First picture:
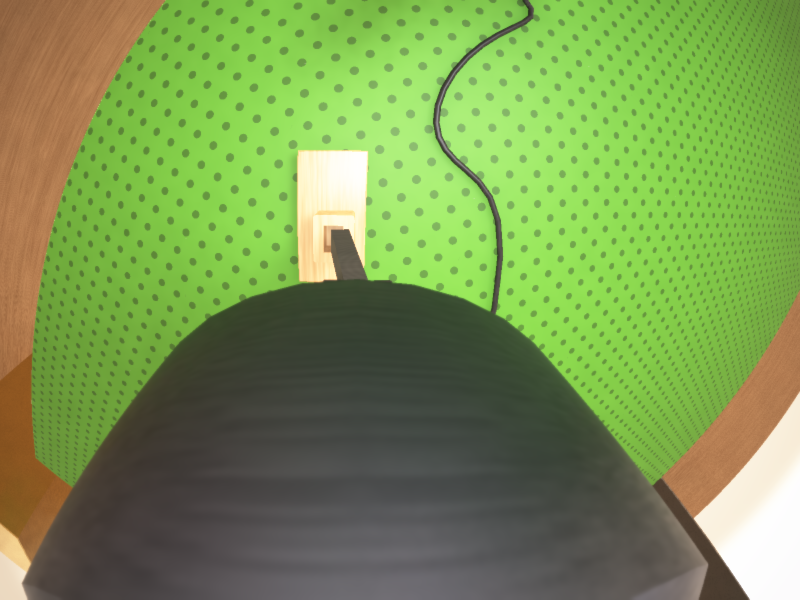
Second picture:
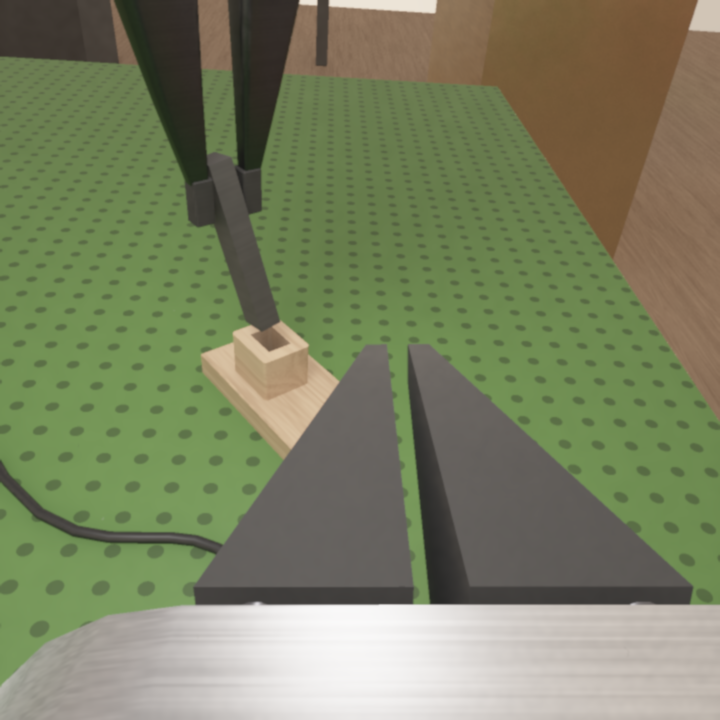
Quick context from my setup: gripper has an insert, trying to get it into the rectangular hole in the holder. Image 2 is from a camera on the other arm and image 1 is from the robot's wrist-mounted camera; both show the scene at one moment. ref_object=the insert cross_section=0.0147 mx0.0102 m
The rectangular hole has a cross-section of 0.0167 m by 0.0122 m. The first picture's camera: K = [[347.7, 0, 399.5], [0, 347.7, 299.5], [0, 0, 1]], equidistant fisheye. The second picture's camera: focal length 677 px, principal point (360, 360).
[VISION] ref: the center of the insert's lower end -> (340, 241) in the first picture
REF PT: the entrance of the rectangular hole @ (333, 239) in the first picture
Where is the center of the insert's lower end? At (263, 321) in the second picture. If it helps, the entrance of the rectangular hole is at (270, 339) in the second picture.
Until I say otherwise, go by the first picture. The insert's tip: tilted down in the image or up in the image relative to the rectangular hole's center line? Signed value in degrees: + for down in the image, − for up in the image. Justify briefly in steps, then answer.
Tip at (340, 241)
30 mm back along its center line: (346, 264)
If it were straight, that would be at (336, 254)
The difference has a component of 11.5 px down in the image
At about 1.95 px/mm, that's 11.5 / 1.95 = 5.9 mm
Its back end leans asin(5.9 / 30) = 11° that way, so its tip points up in the image
=> -11

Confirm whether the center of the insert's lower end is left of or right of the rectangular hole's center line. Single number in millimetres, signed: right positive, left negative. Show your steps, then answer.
Tip at (340, 241), rectangular hole at (333, 239)
Gap along the axis ≈ 12.4 mm
Pushed straight in, it lands at (341, 236)
Its miss has a component of 7.9 px right
Scale that way ≈ 1.64 px/mm
Offset = 7.9 / 1.64 = 4.8 mm
=> +4.8

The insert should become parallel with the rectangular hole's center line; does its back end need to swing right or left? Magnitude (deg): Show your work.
Tip at (340, 241)
30 mm back along its center line: (346, 264)
If it were straight, that would be at (336, 254)
The difference has a component of 9.4 px right
At about 2.02 px/mm, that's 9.4 / 2.02 = 4.7 mm
Its back end leans asin(4.7 / 30) = 9° that way, so its tip points left
=> 9 degrees left
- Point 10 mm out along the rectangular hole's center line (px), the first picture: (332, 242)
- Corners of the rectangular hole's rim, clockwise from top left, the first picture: (323, 225), (343, 225), (343, 252), (323, 252)
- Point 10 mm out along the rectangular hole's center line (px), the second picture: (270, 321)
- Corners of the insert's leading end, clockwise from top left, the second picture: (245, 321), (264, 312), (280, 322), (261, 332)
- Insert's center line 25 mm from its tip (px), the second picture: (248, 274)
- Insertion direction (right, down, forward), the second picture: [-0.06, 0.79, 0.61]
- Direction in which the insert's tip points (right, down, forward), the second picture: [0.18, 0.81, 0.56]
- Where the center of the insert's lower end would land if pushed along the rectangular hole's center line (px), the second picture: (263, 343)
